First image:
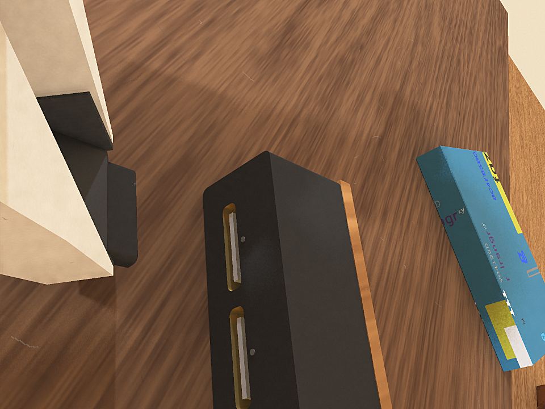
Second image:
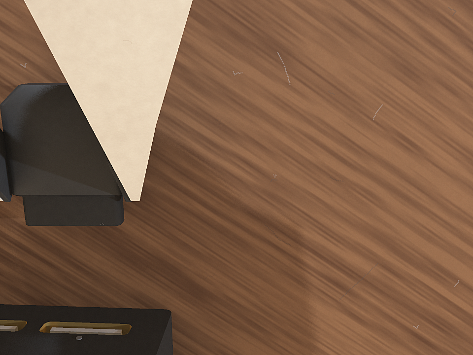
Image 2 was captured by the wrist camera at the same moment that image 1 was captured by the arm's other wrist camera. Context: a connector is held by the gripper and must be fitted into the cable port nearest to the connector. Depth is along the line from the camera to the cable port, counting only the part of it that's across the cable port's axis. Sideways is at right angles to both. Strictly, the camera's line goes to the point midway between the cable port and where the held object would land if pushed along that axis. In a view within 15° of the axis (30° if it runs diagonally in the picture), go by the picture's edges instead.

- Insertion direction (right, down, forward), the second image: [0.00, 0.96, 0.27]
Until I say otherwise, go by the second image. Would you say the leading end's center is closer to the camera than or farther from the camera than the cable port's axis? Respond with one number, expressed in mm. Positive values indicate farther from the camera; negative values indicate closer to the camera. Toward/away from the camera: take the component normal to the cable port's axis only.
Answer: 0.0
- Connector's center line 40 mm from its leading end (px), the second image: [64, 105]
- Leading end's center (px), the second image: [75, 222]
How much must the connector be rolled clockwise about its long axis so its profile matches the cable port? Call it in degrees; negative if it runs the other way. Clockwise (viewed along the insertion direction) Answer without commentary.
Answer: 3.3
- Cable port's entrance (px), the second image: [85, 328]
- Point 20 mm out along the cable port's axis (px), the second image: [80, 278]
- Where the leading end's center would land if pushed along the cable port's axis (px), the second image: [86, 328]
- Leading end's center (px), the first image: [131, 217]
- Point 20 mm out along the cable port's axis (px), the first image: [186, 233]
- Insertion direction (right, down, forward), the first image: [0.70, 0.26, 0.67]
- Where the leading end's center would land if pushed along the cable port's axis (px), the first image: [231, 245]
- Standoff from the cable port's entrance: 41.3 mm
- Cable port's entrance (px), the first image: [231, 245]
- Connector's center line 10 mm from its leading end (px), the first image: [101, 209]
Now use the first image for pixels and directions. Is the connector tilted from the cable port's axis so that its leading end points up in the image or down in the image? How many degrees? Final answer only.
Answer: 0.0°
